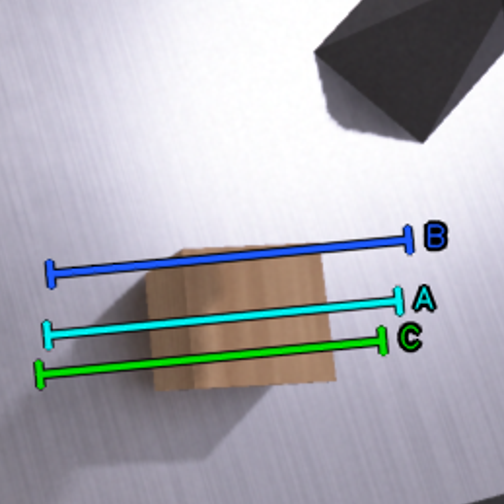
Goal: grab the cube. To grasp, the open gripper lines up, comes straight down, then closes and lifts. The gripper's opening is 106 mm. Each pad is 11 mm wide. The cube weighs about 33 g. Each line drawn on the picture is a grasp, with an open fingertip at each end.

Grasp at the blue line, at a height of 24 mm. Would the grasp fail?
No.
